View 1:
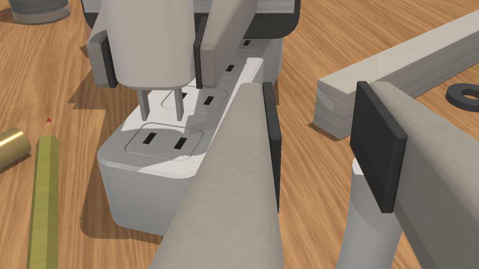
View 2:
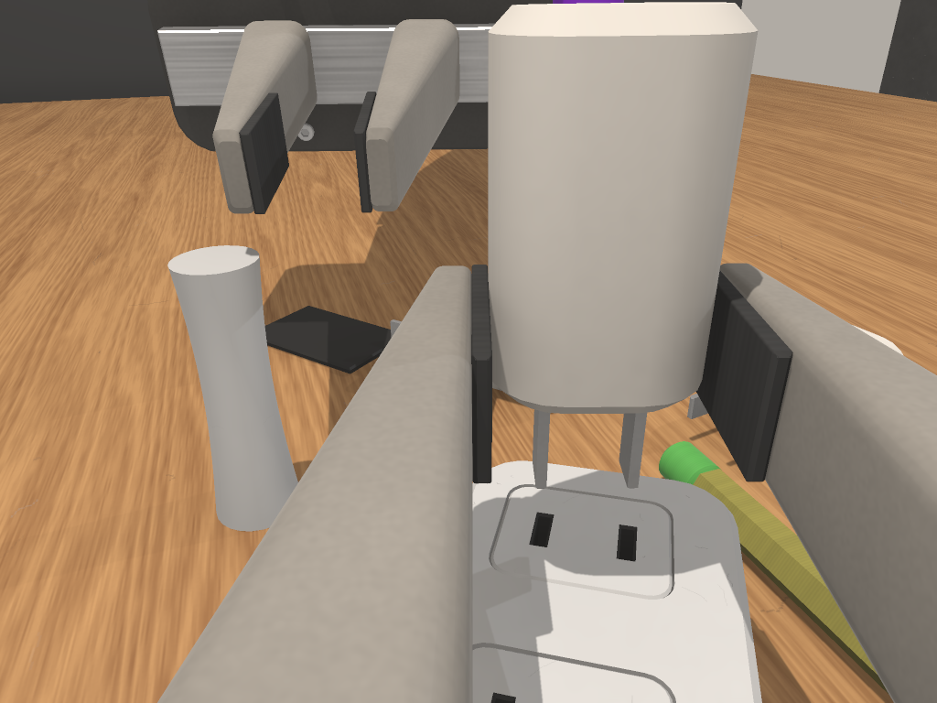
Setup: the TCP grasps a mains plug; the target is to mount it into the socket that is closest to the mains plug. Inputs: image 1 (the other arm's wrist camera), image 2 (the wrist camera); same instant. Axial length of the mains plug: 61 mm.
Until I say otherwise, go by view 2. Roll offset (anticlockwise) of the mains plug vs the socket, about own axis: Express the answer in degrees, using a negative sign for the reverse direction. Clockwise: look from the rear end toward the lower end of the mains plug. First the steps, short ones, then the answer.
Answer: Across its lower end, its midline runs from (533, 476) to (633, 475)
Matched to the socket, that would run from (534, 469) to (634, 483)
So it's rolled about 14° anticlockwise
Final answer: 14
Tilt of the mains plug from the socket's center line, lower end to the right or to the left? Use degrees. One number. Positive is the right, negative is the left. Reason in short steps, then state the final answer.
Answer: Lower end at (583, 476)
50 mm back along its center line: (611, 110)
If it were straight, that would be at (611, 110)
The difference has a component of 0.0 px to the left
At about 9.18 px/mm, that's 0.0 / 9.18 = 0.0 mm
Its rear end leans asin(0.0 / 50) = 0° that way
Final answer: 0
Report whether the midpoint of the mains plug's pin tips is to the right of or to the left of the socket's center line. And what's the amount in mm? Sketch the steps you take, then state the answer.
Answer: Lower end at (583, 476), socket at (583, 535)
Gap along the axis ≈ 10.9 mm
Pushed straight in, it lands at (579, 534)
Its miss has a component of 5.0 px to the left
Scale that way ≈ 6.77 px/mm
Offset = 5.0 / 6.77 = 0.7 mm
Final answer: Left, 0.7 mm
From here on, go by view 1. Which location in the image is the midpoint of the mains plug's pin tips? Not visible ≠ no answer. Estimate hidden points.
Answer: (163, 116)
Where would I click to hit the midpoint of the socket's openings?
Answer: (165, 140)
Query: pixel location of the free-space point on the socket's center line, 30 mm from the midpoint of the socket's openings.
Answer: (155, 69)
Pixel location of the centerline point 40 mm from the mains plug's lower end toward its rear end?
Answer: (149, 8)
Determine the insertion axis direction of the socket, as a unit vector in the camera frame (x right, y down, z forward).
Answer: [0.01, 0.82, 0.58]
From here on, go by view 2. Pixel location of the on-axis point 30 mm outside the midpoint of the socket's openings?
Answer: (598, 358)
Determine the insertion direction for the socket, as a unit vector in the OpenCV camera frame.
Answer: [0.01, 0.89, 0.46]
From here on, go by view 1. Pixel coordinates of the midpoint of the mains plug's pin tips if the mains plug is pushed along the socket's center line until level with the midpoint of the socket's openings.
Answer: (166, 140)
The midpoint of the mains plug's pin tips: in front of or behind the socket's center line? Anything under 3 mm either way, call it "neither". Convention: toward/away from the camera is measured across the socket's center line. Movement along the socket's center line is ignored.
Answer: neither
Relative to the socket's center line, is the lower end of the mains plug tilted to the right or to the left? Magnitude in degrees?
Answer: 0°
